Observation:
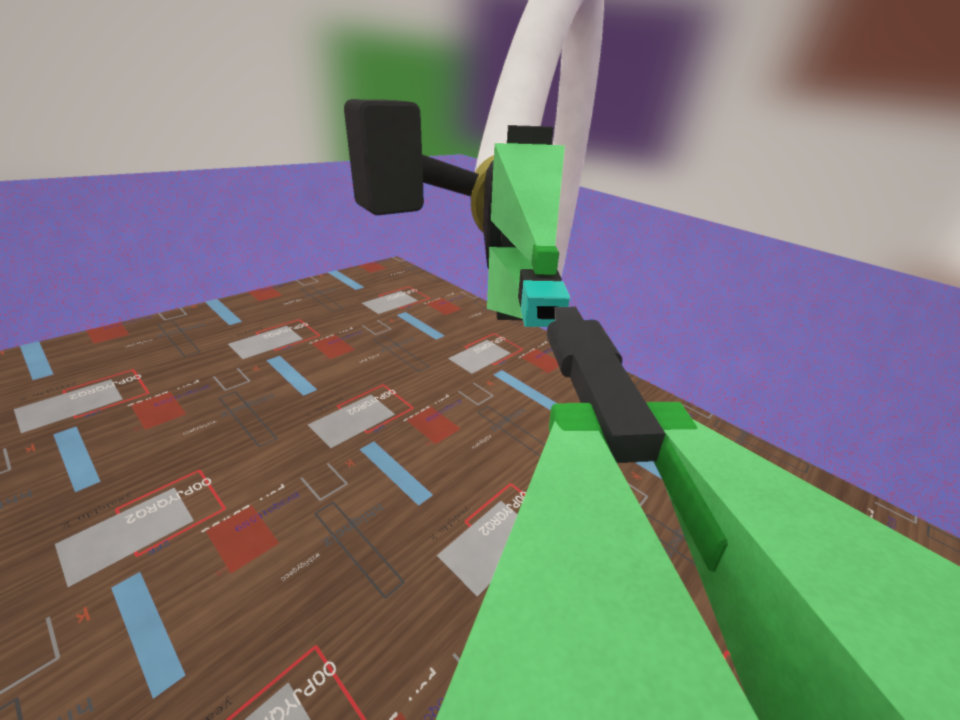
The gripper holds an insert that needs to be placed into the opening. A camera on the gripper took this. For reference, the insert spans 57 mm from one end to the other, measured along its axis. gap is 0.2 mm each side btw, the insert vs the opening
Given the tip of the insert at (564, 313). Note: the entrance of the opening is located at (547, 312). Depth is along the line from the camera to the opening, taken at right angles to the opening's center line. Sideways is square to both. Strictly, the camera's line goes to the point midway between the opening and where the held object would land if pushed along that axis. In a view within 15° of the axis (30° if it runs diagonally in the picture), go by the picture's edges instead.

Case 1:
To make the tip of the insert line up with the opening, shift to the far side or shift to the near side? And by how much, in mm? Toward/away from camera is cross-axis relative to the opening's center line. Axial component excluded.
Far side, 0.2 mm
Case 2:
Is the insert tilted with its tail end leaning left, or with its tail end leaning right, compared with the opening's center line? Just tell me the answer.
Right
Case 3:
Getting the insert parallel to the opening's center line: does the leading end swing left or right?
Right
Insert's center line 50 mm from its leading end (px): (623, 425)
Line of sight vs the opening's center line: 29°
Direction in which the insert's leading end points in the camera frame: [-0.06, -0.53, 0.85]
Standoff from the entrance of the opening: 4.2 mm
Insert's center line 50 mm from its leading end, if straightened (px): (611, 430)
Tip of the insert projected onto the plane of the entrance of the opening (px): (561, 306)
